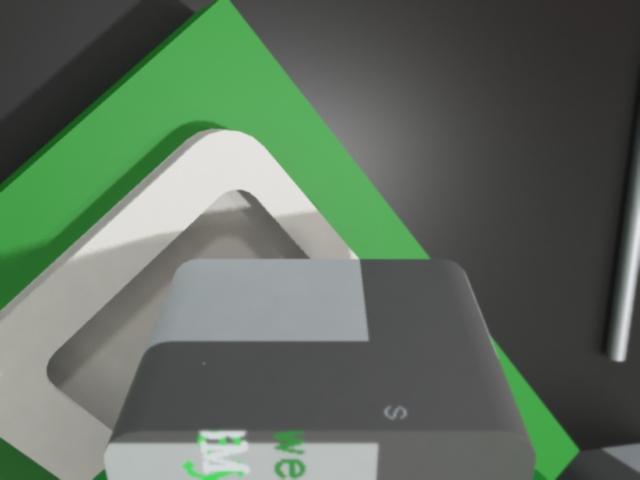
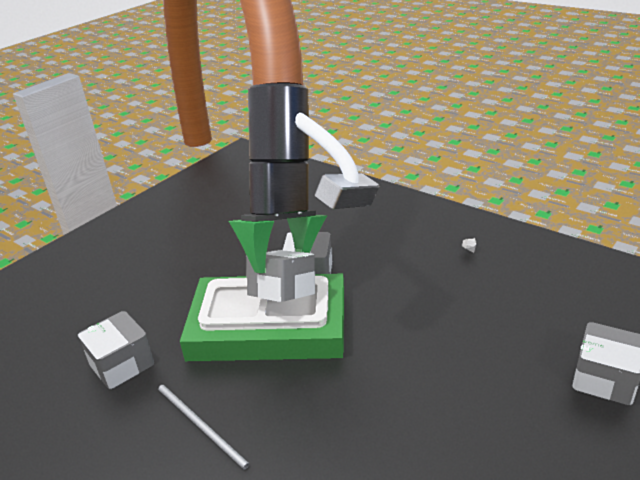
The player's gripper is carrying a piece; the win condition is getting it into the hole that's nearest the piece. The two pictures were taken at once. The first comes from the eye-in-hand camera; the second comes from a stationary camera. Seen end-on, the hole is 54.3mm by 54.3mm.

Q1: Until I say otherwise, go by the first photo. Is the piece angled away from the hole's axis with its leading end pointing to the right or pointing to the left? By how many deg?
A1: 22° right

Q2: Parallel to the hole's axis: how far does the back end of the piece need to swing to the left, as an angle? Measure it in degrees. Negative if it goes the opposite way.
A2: -22

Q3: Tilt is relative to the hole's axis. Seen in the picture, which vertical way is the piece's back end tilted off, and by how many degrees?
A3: Down, 16°

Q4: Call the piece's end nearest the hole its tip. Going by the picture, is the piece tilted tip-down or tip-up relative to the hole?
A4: tip-up

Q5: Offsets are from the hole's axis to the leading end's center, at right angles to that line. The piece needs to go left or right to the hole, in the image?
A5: Left

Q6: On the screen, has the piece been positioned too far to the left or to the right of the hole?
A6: It has been positioned too far to the right.
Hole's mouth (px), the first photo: (230, 357)
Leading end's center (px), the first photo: (319, 376)
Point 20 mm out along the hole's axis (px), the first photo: (258, 396)
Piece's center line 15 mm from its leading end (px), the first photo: (319, 431)
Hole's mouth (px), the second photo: (291, 299)
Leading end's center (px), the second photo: (281, 294)
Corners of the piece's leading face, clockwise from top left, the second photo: (245, 295), (280, 287), (316, 293), (281, 302)
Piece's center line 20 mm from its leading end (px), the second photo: (280, 275)
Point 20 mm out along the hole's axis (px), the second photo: (290, 284)
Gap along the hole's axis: 0.0163 m
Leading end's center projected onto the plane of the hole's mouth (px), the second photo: (282, 306)
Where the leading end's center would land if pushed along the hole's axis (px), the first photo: (291, 347)

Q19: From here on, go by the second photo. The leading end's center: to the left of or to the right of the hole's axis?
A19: Left

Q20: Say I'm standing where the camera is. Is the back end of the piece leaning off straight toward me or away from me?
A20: Away

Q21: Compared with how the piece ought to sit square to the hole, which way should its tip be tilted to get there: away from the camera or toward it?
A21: Away from the camera

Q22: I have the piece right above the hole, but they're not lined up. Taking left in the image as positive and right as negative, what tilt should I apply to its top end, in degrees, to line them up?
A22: 6°

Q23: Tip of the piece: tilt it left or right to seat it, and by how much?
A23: Right by 6°
